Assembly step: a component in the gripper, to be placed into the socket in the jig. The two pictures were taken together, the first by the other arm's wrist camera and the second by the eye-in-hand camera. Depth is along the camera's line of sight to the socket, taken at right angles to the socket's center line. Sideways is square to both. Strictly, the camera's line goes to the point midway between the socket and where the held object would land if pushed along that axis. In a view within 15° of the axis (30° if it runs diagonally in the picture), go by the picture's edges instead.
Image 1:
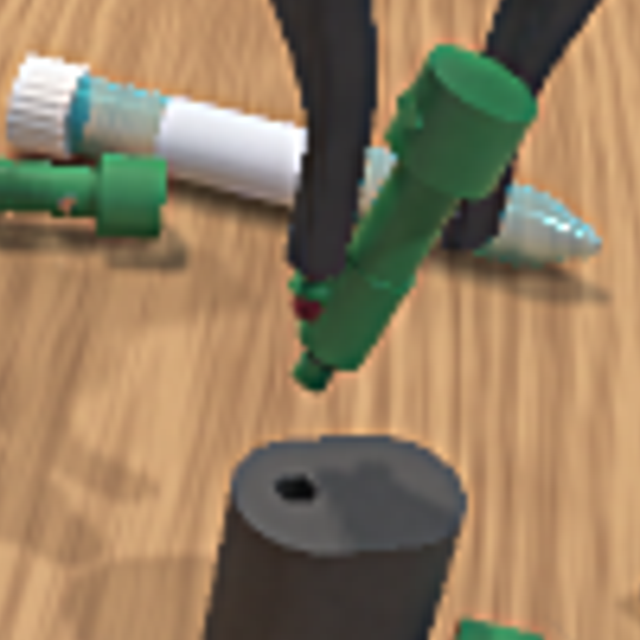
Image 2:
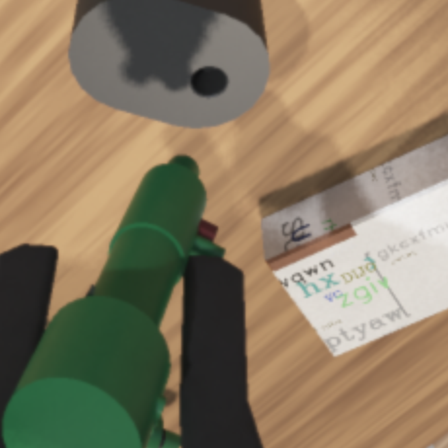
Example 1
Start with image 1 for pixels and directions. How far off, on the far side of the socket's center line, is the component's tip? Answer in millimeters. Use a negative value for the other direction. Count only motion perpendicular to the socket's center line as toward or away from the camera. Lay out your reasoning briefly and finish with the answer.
Image 1: leading end at (308, 380), socket at (296, 488)
Image 2: leading end at (183, 169), socket at (209, 82)
Let g be the gap along the axis, d the offset away from image 1's camera, and s the offset to the right in image 1
s ≈ -1.2 mm
In image 1 it looks 13.2 mm out along the axis: 0.77 g + 0.64 d = 13.2
In image 2 it looks -4.1 mm across the axis (right is positive): -0.73 d - 0.69 s = -4.1
Solving: g = 11.5 mm, d = 6.8 mm
Final answer: 6.8
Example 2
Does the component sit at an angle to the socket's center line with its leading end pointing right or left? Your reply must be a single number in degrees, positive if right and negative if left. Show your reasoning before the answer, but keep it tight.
Leading end at (308, 380)
30 mm back along its center line: (421, 190)
If it were straight, that would be at (346, 170)
The difference has a component of 77.6 px right
At about 8.67 px/mm, that's 77.6 / 8.67 = 9.0 mm
Its tail end leans asin(9.0 / 30) = 17° that way, so its leading end points left
Final answer: -17
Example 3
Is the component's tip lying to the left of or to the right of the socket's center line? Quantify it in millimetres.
Left, 1.2 mm
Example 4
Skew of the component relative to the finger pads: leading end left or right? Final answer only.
Left
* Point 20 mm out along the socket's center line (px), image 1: (322, 358)
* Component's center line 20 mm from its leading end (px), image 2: (144, 263)
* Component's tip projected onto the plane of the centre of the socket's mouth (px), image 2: (183, 113)
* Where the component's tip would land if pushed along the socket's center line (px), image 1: (294, 452)
